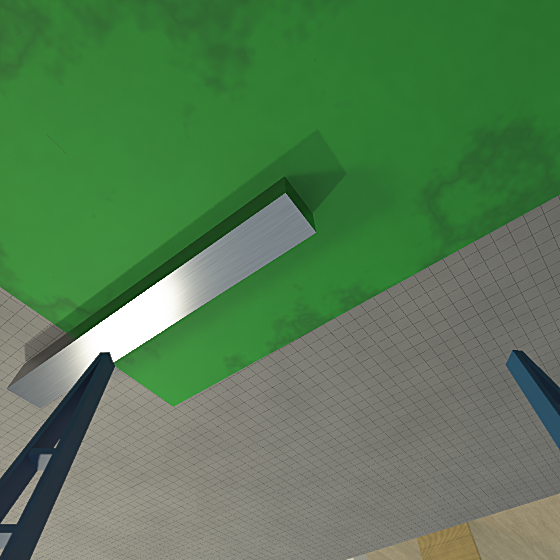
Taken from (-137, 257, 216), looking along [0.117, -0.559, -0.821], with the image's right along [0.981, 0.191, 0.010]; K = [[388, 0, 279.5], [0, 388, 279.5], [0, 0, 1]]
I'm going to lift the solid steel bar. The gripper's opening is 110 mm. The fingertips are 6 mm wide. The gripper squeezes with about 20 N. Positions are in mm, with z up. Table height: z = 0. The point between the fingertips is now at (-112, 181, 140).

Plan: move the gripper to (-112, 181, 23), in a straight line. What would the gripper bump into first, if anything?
Nothing

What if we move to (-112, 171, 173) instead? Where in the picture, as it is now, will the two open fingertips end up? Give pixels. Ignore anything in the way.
(63, 502) and (558, 498)

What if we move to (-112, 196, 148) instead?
(98, 341) and (556, 339)

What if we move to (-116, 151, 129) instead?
(114, 397) and (436, 395)
